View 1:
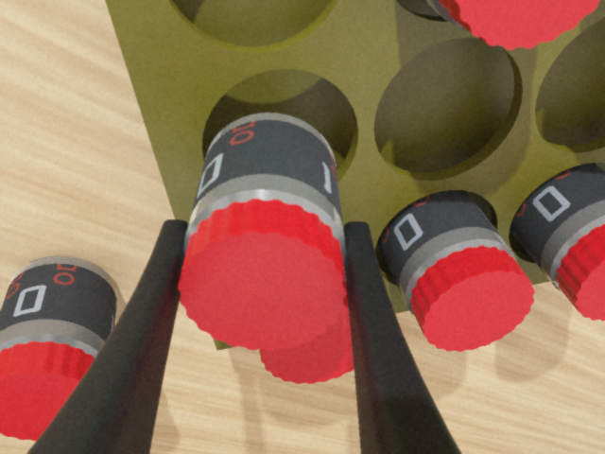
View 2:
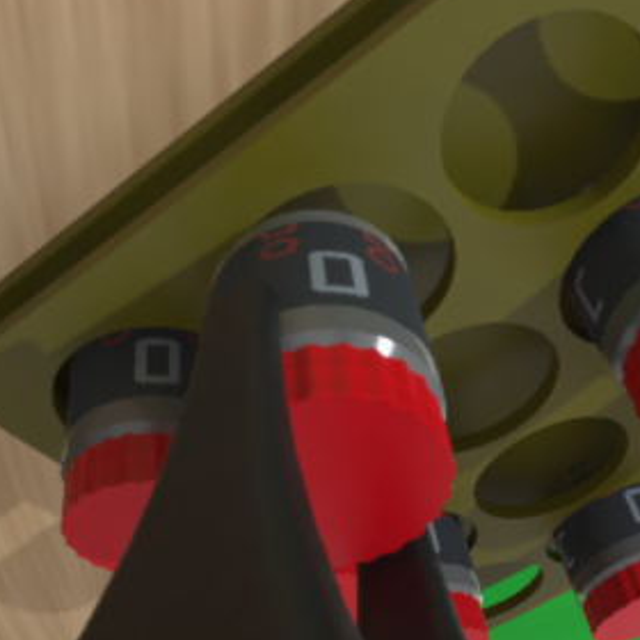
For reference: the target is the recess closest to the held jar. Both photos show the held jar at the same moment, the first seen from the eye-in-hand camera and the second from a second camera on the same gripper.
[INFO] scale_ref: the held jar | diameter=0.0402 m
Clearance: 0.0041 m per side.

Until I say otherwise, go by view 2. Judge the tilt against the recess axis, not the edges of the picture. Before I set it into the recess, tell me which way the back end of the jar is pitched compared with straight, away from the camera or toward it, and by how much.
Toward the camera by 10°
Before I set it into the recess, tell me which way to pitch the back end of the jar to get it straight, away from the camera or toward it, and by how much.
Away from the camera by 10°
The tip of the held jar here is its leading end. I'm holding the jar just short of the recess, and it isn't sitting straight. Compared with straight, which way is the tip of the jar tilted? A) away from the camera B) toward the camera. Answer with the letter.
A
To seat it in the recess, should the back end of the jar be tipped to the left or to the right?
right
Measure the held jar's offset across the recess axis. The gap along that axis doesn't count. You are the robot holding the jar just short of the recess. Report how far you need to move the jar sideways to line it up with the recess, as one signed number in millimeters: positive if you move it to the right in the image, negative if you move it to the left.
+7.2 mm
